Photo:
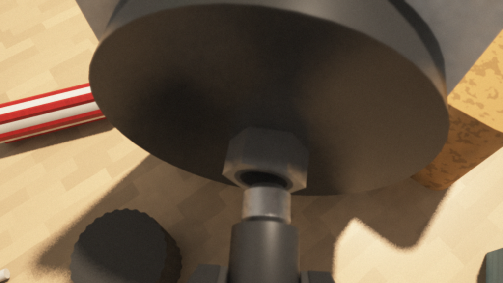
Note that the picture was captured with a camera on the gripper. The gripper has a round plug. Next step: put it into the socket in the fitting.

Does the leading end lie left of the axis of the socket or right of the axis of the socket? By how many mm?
Right, 1.7 mm
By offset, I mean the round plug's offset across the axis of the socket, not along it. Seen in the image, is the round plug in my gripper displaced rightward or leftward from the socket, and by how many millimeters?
Rightward, 1.7 mm
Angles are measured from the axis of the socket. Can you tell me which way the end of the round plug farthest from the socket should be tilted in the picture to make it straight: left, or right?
Left
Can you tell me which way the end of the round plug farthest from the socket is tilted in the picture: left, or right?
Right
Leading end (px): [267, 188]
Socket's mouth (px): [263, 180]
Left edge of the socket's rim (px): [239, 176]
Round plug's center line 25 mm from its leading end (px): [263, 265]
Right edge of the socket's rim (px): [287, 185]
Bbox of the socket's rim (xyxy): [239, 171, 287, 189]
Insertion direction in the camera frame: [0.17, -0.88, 0.44]
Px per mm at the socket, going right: 2.9
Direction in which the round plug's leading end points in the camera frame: [0.06, -0.89, 0.45]
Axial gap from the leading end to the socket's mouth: 2.7 mm
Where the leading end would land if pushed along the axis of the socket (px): [268, 180]
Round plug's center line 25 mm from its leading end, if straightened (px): [254, 264]
